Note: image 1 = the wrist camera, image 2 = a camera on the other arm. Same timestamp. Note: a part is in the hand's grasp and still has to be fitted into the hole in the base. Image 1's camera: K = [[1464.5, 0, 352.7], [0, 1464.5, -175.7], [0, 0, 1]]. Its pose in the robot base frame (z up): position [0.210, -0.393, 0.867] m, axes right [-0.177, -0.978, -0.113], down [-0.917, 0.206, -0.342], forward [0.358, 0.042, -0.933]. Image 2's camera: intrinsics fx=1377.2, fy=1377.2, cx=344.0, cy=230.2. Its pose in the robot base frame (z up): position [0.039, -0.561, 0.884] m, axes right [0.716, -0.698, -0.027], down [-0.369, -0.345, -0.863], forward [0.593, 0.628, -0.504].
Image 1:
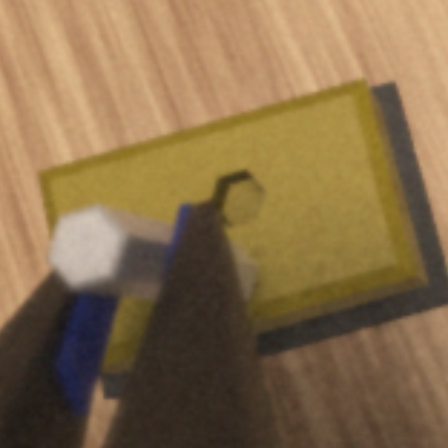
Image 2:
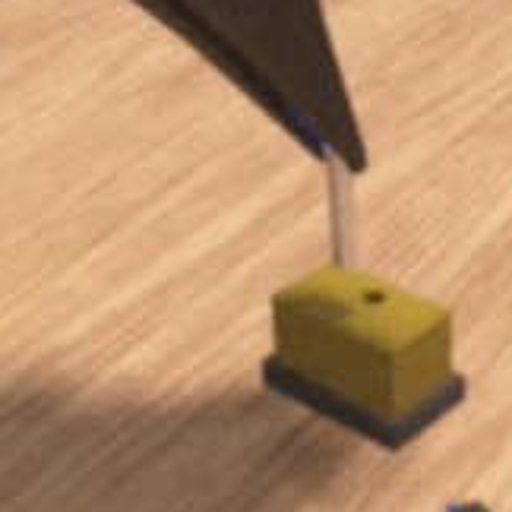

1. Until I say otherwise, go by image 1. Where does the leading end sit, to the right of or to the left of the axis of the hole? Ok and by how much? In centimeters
right, 0.20 cm
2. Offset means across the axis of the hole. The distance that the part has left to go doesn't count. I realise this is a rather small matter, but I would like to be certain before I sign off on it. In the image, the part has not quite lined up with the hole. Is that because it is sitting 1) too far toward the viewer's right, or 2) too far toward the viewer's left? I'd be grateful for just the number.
1
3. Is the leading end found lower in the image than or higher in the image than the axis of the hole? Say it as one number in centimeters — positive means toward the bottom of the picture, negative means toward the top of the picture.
0.87
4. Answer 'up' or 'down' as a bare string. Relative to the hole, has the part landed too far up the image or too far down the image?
down
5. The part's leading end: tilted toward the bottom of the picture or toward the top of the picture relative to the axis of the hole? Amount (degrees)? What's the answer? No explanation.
up, 1°
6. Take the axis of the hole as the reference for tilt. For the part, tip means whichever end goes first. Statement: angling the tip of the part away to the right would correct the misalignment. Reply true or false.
false
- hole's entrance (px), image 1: (237, 198)
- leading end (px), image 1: (229, 274)
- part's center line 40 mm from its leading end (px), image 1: (103, 250)
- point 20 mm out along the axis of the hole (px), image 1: (199, 177)
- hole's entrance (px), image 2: (372, 297)
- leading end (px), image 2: (345, 264)
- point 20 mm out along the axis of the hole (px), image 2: (371, 225)
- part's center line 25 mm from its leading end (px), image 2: (339, 167)
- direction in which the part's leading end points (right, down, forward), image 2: [0.06, 0.88, 0.48]
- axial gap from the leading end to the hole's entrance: 1.33 cm
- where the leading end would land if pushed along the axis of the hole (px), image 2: (347, 313)
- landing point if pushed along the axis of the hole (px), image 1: (253, 281)
